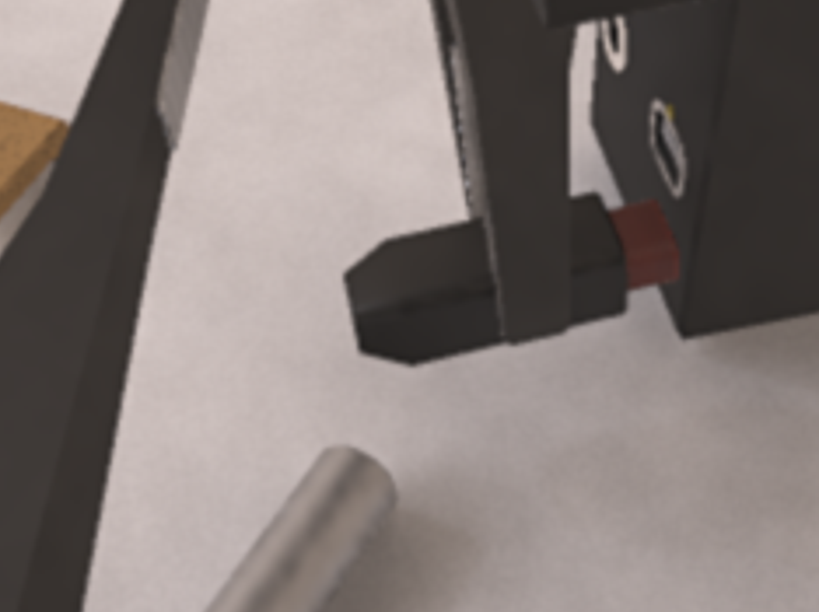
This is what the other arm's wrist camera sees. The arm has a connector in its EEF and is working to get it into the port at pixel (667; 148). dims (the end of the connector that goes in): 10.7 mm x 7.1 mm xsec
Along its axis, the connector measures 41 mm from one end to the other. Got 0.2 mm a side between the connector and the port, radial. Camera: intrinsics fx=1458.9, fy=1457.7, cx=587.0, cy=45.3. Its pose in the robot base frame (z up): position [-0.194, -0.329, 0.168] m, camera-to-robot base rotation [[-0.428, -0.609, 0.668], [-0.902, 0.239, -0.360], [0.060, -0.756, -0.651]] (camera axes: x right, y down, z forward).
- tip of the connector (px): (666, 238)
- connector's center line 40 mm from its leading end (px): (358, 311)
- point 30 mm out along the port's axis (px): (450, 184)
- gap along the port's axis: 4.8 mm
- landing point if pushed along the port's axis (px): (701, 232)
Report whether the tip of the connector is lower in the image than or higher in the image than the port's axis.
lower
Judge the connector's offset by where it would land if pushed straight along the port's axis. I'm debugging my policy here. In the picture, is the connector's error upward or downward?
Downward
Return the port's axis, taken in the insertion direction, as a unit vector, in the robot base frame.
[-0.16, -0.99, 0.00]
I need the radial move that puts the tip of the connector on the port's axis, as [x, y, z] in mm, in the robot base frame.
[14.1, -2.3, 1.6]
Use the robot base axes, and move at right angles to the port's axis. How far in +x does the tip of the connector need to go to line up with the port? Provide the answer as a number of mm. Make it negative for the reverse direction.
14.1
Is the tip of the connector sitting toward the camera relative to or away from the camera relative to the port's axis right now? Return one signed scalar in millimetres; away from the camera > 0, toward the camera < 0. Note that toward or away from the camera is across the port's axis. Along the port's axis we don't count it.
-8.2
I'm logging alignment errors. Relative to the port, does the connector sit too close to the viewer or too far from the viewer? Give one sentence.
It sits too close to the viewer.
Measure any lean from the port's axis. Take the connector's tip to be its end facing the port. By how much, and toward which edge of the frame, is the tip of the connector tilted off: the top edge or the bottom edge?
3° toward the top edge
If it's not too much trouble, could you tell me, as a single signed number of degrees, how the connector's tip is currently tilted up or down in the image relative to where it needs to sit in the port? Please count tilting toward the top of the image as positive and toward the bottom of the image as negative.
+3°
